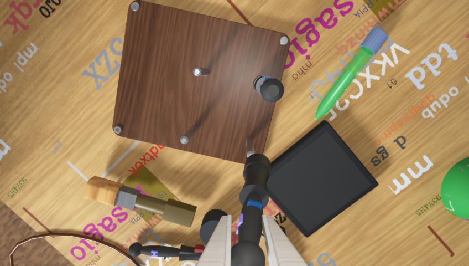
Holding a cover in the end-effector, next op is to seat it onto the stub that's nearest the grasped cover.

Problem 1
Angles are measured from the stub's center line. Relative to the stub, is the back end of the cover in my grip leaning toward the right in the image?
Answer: No
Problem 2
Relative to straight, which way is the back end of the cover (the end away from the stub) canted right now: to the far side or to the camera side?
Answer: Far side
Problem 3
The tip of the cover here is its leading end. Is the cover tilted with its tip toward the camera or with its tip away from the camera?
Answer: It's tilted 4.4° with its tip toward the camera.
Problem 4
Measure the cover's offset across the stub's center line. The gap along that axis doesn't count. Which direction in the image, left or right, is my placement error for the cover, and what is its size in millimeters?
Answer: Right, 3.5 mm
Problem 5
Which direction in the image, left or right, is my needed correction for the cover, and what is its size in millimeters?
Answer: Left, 3.5 mm
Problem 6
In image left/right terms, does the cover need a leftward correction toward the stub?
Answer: Yes
